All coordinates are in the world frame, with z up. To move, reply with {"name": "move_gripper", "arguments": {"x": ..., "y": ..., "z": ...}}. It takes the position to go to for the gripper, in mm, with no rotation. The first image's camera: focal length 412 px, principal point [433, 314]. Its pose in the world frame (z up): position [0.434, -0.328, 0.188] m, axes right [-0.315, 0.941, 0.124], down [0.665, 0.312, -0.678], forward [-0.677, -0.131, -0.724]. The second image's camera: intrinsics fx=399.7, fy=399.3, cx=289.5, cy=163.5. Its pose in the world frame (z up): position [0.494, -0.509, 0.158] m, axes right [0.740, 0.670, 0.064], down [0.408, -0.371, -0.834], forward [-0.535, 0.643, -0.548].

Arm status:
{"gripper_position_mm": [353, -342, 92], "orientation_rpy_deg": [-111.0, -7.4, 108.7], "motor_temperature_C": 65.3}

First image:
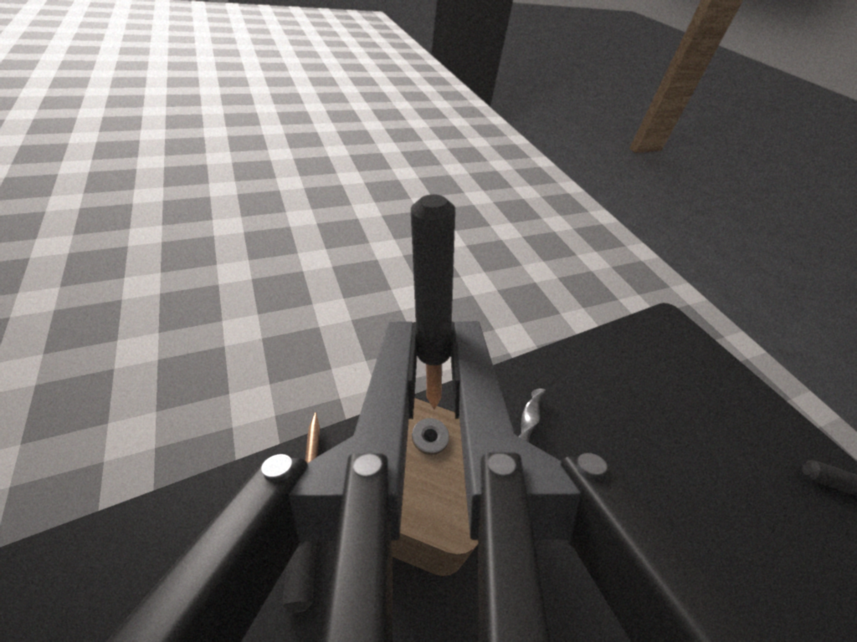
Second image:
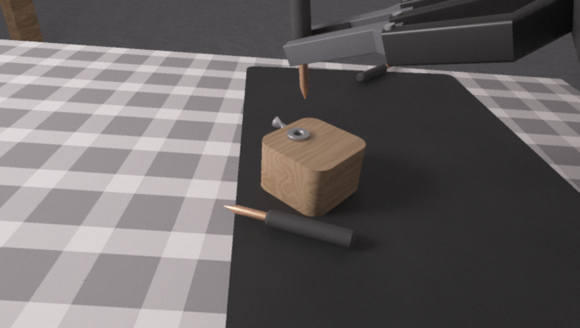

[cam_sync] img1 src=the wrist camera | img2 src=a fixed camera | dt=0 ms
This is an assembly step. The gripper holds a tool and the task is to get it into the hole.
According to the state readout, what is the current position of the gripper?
[353, -342, 92]

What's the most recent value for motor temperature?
65.3 C

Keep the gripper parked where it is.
{"name": "move_gripper", "arguments": {"x": 353, "y": -342, "z": 92}}
